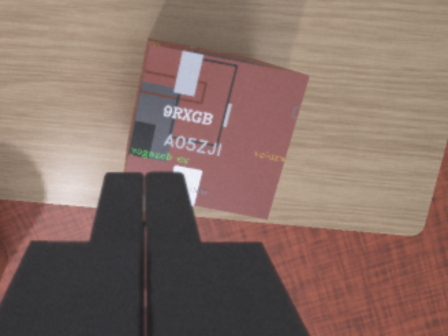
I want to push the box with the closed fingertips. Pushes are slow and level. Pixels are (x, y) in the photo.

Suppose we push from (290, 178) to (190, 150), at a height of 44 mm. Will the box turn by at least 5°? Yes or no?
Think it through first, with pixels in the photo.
In the photo, it goes mostly left.
The center of mass is at (198, 114).
The push's line passes below the center of mass.
Pushing left, below the center of mass, turns it clockwise.
Answer: Yes
